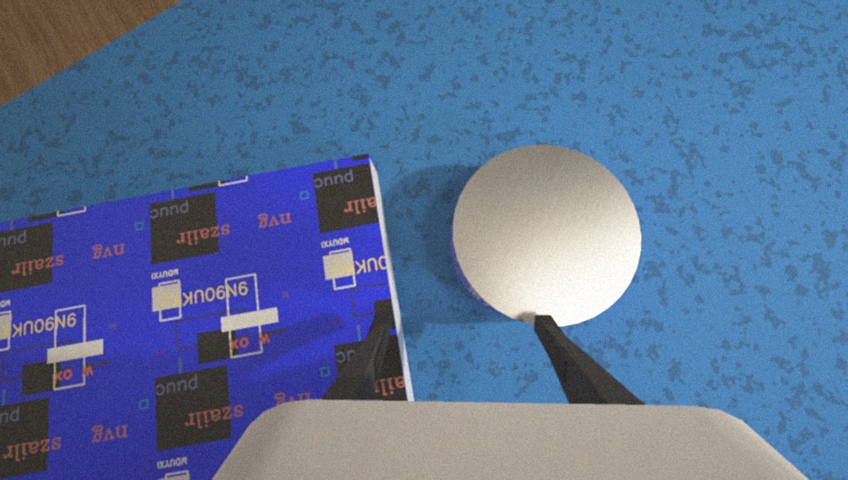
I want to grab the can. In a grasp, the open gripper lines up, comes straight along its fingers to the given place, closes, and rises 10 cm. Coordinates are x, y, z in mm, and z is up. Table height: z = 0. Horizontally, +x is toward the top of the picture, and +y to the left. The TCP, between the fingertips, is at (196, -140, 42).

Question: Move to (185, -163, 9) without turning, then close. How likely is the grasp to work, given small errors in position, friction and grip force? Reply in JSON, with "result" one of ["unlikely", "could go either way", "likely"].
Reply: {"result": "unlikely"}

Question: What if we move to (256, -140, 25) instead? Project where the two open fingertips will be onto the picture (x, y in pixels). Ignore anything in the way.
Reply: (398, 197) and (517, 196)

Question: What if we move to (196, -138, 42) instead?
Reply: (387, 321) and (529, 322)
